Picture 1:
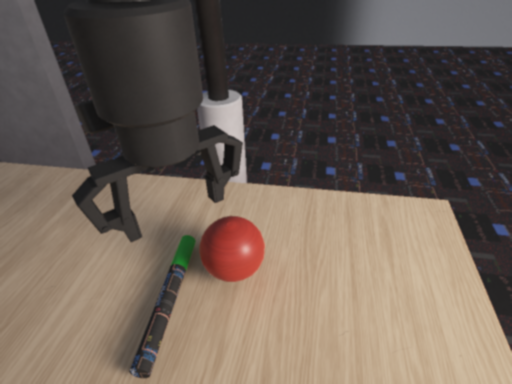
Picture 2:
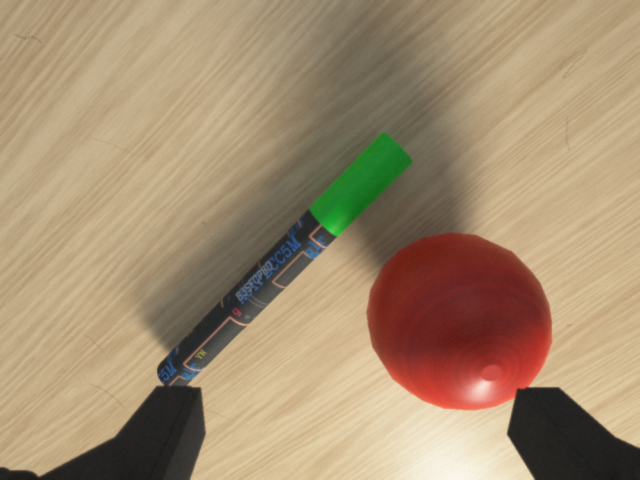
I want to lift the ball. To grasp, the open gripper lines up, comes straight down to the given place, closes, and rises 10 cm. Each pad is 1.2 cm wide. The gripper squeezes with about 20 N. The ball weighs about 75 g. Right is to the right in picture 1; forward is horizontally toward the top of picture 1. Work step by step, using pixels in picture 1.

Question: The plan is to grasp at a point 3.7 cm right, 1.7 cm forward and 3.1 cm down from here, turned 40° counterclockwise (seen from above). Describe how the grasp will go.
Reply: Open fingertips: [216, 253] and [236, 205]
Their height above the table: 5.7 cm
Way in: clear.
The fingers overlap it by 0.5 cm from their tips.
They meet a corner or a slope.
That's too steep for friction to hold.
Answer: It slips out of the fingers as they lift.
